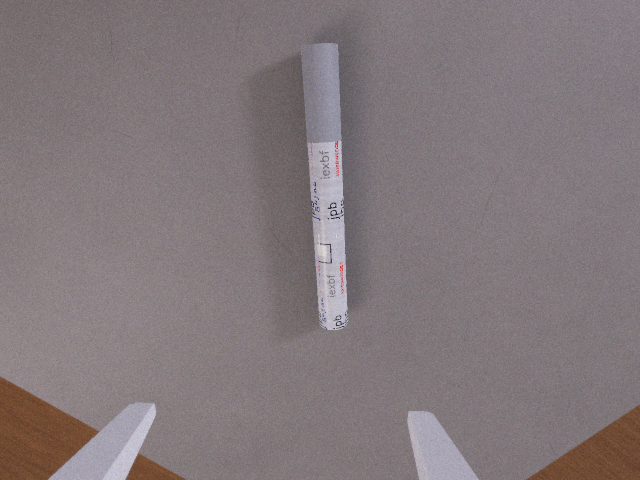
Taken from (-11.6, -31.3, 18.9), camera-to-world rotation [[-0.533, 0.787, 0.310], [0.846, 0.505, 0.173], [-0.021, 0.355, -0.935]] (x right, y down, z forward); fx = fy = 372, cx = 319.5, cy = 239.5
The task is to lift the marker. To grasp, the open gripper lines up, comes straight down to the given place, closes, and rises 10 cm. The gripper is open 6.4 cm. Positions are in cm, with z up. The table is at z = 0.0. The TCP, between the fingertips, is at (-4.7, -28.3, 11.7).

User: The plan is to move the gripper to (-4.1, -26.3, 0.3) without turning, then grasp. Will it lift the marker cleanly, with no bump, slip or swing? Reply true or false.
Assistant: true

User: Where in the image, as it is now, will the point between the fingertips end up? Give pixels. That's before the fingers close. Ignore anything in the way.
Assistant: (331, 271)

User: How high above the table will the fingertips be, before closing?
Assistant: 0.3 cm
